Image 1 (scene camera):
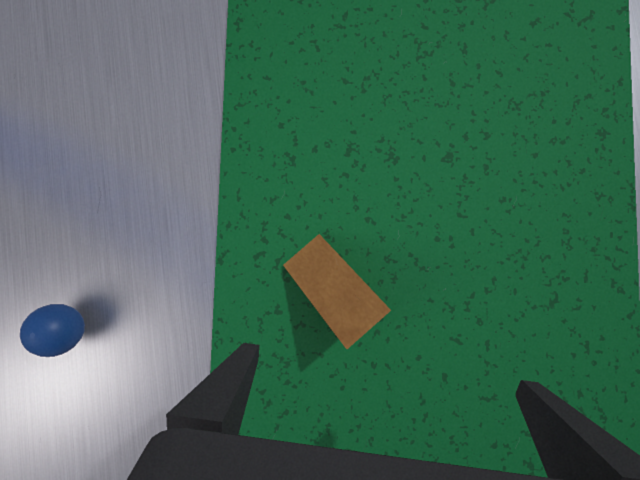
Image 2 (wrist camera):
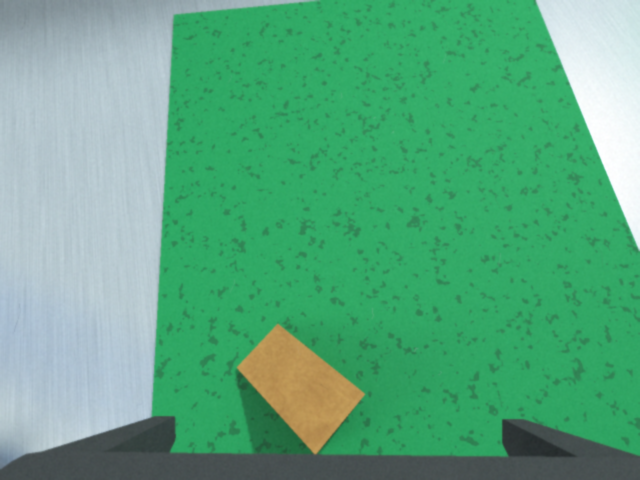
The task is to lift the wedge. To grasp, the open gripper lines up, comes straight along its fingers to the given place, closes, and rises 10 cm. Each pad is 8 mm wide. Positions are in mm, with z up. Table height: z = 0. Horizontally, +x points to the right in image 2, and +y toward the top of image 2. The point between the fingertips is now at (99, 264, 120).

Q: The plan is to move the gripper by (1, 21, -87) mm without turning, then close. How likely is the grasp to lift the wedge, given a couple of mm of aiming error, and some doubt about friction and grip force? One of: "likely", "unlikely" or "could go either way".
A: unlikely

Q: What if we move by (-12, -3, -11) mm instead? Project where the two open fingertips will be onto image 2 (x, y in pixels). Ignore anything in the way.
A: (148, 439) and (453, 442)
